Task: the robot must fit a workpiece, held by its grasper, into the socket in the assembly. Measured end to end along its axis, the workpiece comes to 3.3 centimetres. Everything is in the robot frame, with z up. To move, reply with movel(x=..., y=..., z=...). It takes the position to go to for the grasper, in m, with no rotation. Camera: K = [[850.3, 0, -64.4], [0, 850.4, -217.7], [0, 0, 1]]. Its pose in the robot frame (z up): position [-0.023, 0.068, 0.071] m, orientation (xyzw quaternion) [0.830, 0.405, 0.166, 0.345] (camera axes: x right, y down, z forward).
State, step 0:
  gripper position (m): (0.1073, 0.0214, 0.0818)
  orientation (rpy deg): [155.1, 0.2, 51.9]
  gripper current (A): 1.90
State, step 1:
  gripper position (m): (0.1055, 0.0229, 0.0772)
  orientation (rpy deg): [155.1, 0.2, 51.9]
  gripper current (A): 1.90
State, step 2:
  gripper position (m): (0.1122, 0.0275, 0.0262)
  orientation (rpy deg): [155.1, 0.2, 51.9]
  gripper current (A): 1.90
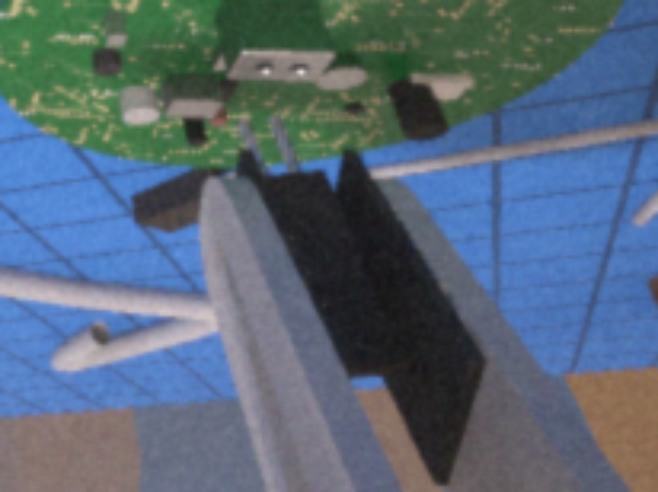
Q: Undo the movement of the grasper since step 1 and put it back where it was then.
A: movel(x=0.1055, y=0.0229, z=0.0772)
